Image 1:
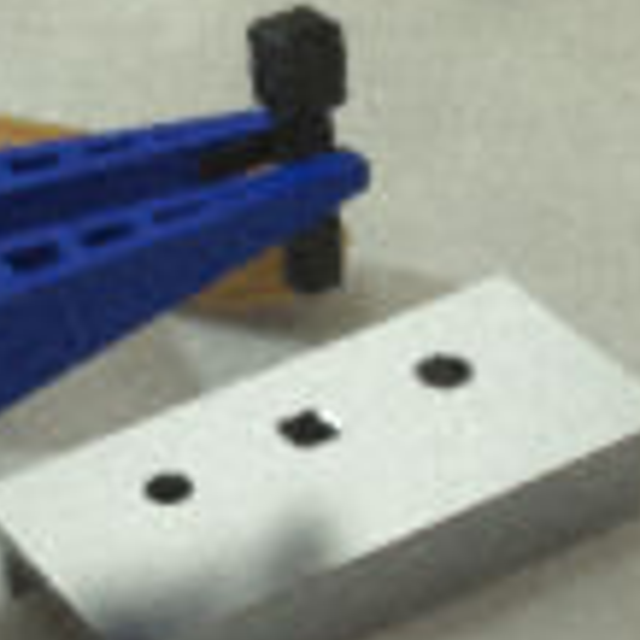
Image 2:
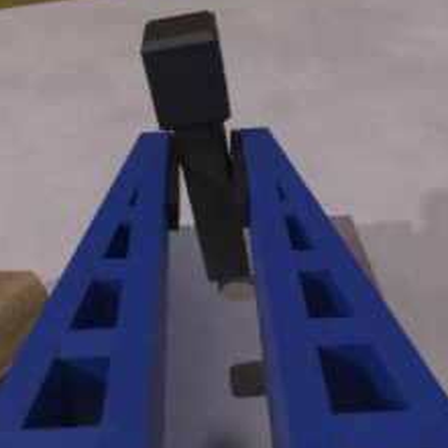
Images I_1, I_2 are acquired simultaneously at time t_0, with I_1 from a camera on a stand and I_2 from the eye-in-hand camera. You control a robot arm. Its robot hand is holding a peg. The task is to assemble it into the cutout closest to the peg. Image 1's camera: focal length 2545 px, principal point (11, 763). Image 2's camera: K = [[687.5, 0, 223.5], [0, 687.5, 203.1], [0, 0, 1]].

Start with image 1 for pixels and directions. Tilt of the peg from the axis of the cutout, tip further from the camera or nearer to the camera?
Nearer
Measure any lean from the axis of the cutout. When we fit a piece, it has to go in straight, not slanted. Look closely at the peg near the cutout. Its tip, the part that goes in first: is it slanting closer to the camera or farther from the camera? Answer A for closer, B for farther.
A
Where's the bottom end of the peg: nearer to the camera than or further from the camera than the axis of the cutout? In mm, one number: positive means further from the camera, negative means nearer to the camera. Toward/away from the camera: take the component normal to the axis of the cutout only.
5
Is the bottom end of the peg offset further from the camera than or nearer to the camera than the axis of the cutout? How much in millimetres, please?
5 mm further
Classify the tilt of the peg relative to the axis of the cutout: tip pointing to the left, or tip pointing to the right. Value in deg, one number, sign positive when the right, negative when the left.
5
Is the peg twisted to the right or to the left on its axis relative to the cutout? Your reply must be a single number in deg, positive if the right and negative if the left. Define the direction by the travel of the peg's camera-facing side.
-2
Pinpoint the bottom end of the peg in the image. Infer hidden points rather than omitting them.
(313, 282)
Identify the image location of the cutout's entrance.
(308, 428)
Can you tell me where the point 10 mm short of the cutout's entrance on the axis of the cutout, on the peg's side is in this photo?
(309, 377)
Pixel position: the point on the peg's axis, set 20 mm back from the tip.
(304, 161)
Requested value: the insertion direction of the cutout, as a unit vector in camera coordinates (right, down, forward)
[0.07, 0.70, 0.71]
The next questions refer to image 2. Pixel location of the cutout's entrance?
(252, 378)
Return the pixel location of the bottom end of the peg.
(228, 265)
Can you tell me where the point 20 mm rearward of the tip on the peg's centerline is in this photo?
(206, 164)
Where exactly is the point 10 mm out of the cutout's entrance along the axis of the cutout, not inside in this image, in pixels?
(252, 338)
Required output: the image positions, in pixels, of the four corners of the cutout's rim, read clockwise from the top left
(228, 363), (271, 360), (277, 394), (232, 397)
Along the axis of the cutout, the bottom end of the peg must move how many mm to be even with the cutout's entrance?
24 mm
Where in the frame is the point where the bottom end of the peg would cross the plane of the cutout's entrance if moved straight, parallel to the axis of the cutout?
(230, 367)
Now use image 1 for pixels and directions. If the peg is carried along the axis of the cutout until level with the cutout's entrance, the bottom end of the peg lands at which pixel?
(311, 410)
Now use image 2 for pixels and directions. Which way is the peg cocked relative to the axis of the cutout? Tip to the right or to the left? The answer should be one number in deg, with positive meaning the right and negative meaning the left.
8
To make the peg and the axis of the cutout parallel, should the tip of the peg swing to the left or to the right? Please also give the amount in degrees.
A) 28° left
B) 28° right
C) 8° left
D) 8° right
C
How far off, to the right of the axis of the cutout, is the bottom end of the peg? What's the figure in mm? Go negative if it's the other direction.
-4
